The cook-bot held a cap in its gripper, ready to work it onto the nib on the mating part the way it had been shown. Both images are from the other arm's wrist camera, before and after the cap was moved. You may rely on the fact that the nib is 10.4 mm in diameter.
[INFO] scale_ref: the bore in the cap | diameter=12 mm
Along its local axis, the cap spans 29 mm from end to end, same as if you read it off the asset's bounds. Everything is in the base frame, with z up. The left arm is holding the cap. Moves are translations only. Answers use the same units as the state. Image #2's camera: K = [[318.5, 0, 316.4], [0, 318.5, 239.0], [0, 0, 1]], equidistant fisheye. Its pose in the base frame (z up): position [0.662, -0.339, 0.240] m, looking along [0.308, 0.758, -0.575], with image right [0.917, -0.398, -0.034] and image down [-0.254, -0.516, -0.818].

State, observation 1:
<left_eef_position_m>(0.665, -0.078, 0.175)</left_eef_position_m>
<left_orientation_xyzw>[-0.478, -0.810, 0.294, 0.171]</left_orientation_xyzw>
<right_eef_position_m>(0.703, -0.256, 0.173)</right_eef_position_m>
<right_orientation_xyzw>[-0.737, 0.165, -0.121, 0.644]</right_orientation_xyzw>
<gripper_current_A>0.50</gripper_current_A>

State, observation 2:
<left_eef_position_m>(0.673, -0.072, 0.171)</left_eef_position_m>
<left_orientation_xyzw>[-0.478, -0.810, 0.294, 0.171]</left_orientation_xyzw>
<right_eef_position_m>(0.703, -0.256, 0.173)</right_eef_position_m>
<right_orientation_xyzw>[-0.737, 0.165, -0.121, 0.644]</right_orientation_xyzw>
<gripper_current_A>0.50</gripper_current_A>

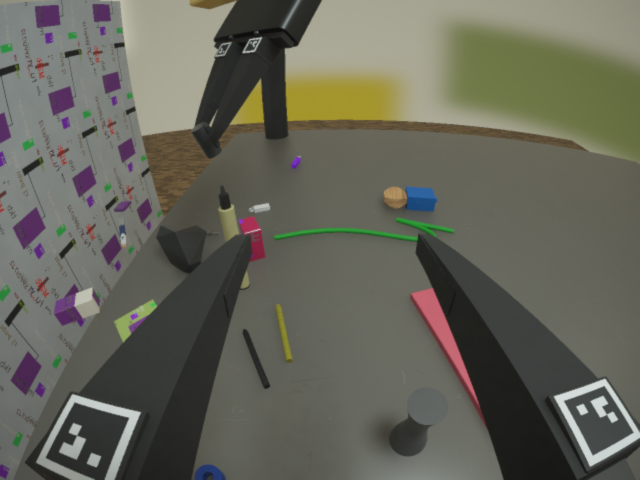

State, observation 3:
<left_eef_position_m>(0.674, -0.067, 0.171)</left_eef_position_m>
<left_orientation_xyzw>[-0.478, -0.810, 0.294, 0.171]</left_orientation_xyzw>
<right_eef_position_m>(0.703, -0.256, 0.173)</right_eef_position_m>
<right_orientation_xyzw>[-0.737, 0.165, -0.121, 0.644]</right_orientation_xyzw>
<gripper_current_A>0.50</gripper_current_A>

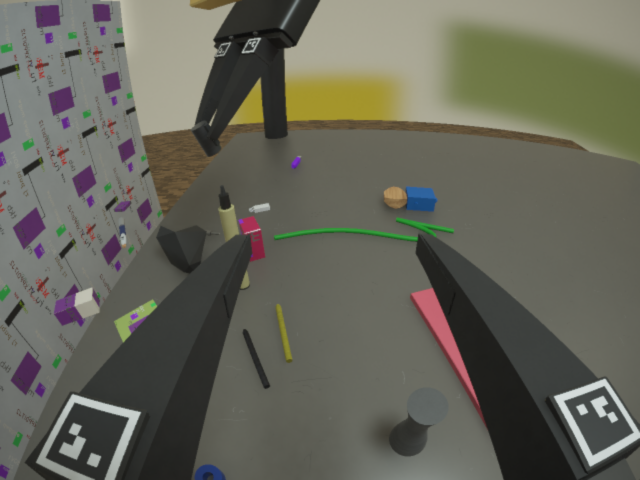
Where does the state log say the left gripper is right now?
(0.674, -0.067, 0.171)

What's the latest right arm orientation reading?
[-0.737, 0.165, -0.121, 0.644]

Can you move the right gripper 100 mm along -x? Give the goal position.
(0.603, -0.256, 0.173)
